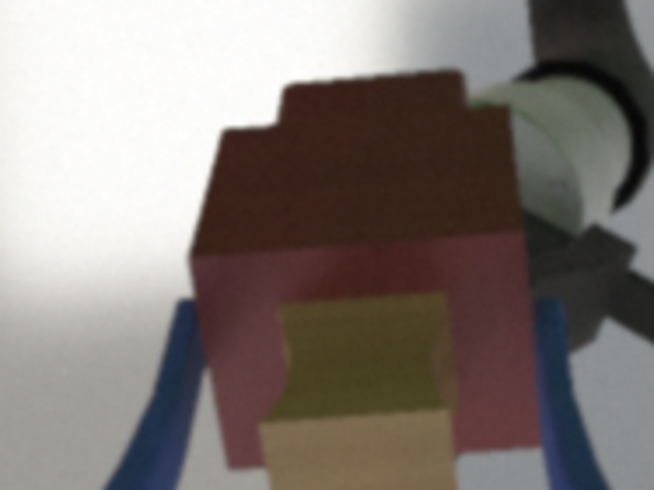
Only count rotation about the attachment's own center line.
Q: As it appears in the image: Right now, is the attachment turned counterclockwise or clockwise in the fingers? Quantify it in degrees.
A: 5° counterclockwise
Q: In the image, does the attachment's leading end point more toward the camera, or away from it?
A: Away
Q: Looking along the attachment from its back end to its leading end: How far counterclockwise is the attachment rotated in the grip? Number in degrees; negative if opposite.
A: +5
